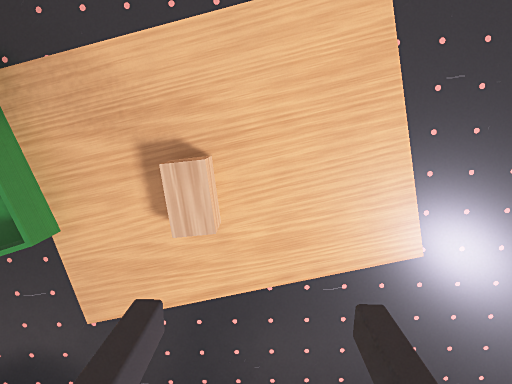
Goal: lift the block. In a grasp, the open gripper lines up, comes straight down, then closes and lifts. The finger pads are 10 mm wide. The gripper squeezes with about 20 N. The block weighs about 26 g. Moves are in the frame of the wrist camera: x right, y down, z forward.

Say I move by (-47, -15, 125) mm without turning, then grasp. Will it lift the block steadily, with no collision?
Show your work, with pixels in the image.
Open fingertips: (153, 225) and (235, 227)
Their height above the table: 10 mm
Way in: clear.
The fingers overlap it by 17 mm from their tips.
Width at the pads: 30 mm
Once gripped, the pads press on it head-on.
Weight: about 26 g
Center of mass: (192, 195), 25 mm horizontally from the middle of where it's gripped
The pads can hold that.
Answer: Yes

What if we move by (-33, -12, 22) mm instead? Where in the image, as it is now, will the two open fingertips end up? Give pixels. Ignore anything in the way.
(98, 263) and (252, 266)

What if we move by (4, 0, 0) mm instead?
(177, 316) and (366, 320)
